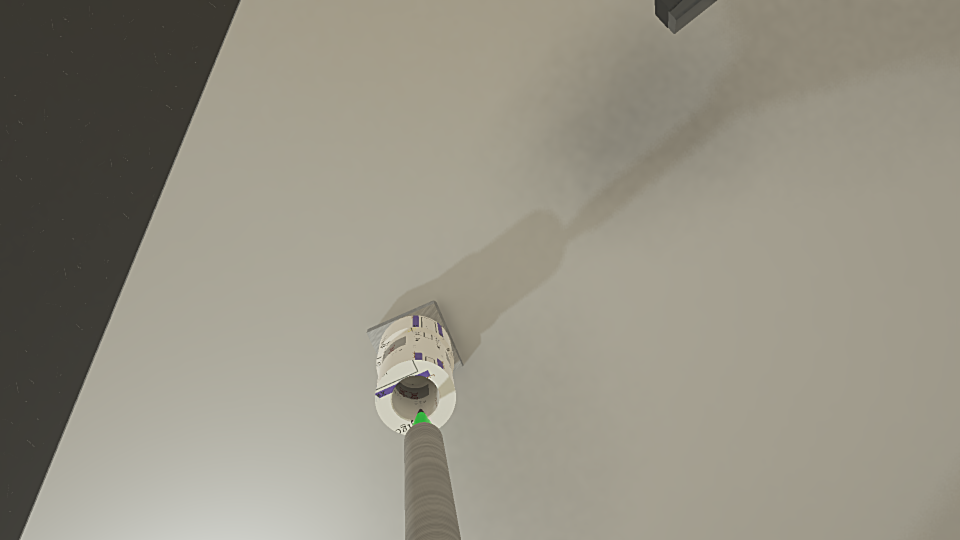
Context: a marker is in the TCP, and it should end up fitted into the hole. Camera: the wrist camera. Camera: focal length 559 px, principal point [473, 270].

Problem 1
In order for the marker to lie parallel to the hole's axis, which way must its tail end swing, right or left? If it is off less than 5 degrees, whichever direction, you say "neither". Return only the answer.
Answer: neither
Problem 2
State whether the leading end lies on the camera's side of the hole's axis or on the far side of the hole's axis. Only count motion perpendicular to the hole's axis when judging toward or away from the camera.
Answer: far side
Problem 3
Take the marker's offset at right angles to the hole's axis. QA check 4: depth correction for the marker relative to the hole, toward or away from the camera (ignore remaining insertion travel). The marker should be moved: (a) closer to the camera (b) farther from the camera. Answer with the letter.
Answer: a
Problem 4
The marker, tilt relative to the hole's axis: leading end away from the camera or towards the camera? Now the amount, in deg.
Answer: 4 degrees away
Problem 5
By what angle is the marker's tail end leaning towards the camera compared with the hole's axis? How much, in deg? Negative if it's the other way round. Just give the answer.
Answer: 4
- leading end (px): [420, 410]
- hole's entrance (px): [415, 398]
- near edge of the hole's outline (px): [415, 375]
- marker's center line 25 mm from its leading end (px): [423, 435]
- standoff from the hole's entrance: 2.0 mm
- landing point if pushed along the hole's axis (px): [420, 408]
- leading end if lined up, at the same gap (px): [415, 400]
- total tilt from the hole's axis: 4 degrees
